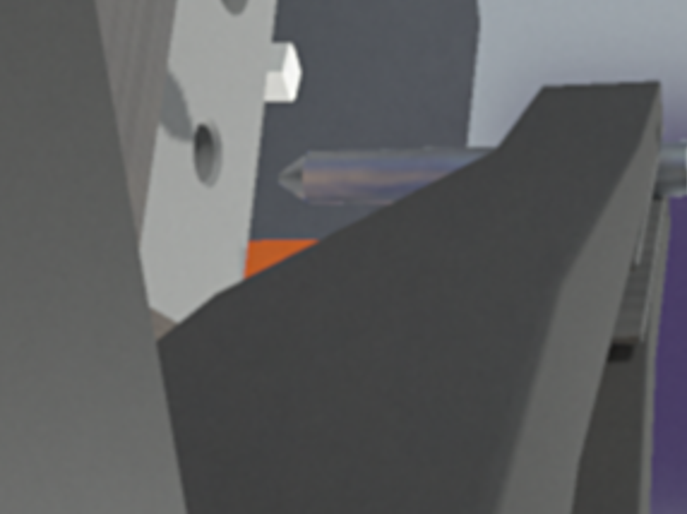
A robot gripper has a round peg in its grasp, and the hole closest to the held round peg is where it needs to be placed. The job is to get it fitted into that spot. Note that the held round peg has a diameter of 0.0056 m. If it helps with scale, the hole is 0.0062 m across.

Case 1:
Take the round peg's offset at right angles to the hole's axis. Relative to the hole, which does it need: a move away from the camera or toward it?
toward
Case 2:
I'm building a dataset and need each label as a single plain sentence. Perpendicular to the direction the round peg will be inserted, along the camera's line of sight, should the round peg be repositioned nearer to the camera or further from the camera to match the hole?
It should be repositioned nearer to the camera.
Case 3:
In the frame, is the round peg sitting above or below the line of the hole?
Below
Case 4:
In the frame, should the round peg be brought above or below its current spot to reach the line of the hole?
Above
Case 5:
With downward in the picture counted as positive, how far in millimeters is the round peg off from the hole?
+3.0 mm
